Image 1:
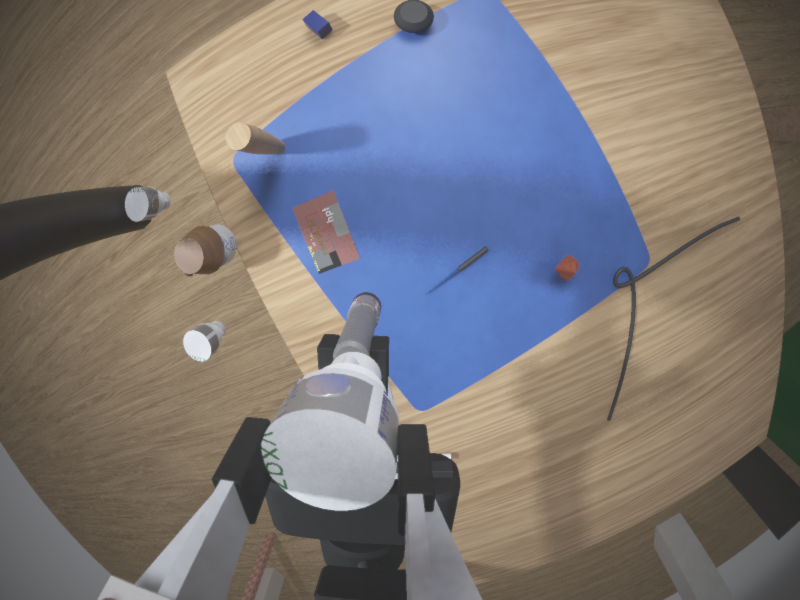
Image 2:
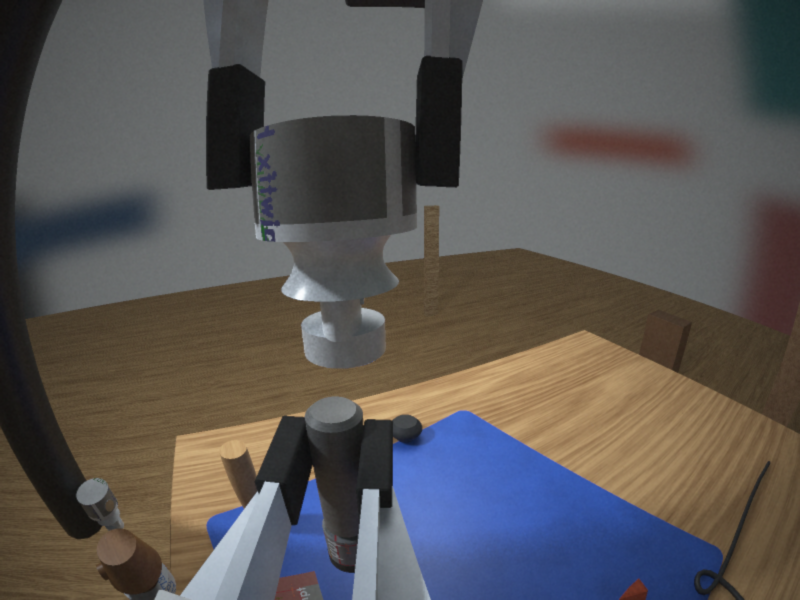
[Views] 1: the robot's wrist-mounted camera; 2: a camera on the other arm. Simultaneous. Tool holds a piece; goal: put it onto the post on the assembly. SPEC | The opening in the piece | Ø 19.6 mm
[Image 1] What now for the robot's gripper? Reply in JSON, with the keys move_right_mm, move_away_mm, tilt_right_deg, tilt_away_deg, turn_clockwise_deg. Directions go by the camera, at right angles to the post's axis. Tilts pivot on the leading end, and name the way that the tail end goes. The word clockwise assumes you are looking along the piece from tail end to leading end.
{"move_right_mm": -4.1, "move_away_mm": 3.1, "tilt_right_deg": 2, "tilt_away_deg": 0, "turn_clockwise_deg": 0}
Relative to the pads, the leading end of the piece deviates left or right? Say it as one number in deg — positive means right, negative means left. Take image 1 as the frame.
3
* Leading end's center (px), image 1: (355, 375)
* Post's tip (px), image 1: (350, 359)
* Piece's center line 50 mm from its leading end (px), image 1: (332, 446)
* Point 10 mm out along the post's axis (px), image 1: (347, 368)
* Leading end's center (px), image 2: (345, 349)
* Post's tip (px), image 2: (333, 409)
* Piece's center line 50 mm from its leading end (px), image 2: (333, 169)
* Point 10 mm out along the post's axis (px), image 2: (330, 381)
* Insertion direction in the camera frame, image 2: [0.00, 0.95, 0.31]
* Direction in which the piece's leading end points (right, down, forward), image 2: [0.03, 0.96, 0.29]
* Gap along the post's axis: 19.8 mm
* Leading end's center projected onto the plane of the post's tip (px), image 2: (349, 406)
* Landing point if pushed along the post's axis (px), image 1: (360, 356)
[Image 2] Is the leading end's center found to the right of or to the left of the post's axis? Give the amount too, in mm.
Right, 5.1 mm
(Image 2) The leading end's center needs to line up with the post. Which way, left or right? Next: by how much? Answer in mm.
Left, 5.1 mm
